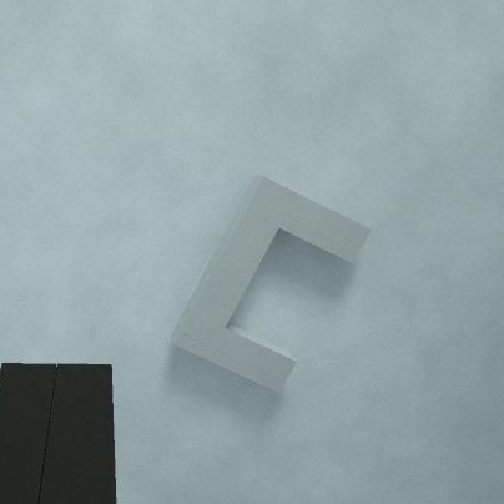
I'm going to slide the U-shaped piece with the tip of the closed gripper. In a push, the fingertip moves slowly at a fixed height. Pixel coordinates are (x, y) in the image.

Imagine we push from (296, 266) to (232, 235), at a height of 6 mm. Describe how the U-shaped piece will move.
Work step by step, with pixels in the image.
In the image, it goes mostly left.
The center of mass is at (256, 279).
The push's line passes above the center of mass.
Pushing left, above the center of mass, turns it counterclockwise.
Answer: It slides, and turns counterclockwise by about 25° (seen from above).
